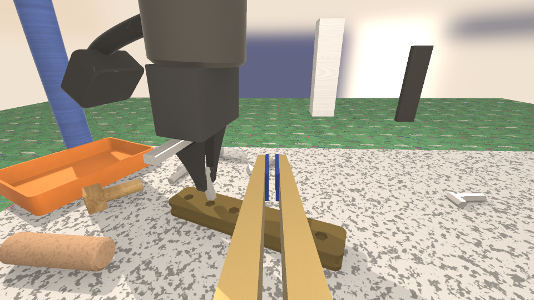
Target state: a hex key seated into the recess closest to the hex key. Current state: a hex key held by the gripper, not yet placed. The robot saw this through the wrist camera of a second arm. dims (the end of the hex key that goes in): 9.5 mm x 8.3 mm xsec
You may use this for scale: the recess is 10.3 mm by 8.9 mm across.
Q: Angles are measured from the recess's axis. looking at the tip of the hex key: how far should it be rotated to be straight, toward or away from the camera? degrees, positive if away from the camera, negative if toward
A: -10°
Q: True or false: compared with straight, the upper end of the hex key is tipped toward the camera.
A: True
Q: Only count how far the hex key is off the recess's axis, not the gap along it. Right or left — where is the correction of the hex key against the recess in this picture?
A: Left
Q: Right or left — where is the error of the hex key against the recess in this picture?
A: Right
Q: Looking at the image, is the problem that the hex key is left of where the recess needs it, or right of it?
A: It's right of it.
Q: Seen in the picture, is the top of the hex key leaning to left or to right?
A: left
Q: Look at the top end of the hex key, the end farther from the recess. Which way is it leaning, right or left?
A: Left
